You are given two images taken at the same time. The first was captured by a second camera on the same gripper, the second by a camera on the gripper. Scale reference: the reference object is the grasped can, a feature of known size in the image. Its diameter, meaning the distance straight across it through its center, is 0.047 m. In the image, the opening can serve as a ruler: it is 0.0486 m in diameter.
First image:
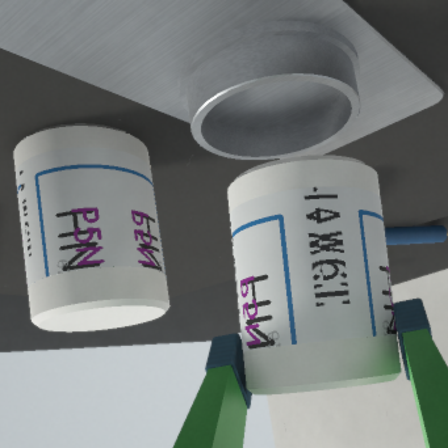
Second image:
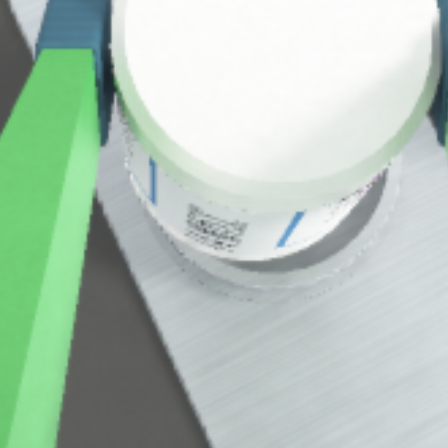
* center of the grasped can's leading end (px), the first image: x=302, y=180
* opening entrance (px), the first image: x=277, y=123
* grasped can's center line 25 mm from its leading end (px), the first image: x=310, y=258
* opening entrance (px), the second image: x=270, y=152
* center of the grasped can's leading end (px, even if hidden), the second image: x=247, y=135
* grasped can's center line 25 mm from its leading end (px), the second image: x=257, y=102
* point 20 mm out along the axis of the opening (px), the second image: x=272, y=134
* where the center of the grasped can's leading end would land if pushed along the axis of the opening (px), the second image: x=248, y=154
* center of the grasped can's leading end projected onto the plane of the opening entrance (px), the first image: x=291, y=119
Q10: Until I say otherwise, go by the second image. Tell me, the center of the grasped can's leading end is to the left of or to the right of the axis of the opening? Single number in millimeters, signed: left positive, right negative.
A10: 4.7
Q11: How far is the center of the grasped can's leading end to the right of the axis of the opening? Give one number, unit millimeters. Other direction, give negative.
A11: -4.7
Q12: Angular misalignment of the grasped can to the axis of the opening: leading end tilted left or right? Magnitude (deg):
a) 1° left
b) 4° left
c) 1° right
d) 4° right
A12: b
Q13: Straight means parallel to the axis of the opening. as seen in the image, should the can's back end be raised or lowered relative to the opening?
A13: it should be lowered.
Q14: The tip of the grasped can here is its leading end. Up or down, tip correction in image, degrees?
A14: Up 3°
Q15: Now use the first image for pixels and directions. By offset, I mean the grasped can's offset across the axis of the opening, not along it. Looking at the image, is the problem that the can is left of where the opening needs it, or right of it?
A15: It's right of it.
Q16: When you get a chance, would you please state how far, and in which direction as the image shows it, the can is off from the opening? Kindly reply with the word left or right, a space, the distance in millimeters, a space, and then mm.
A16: right 4.6 mm
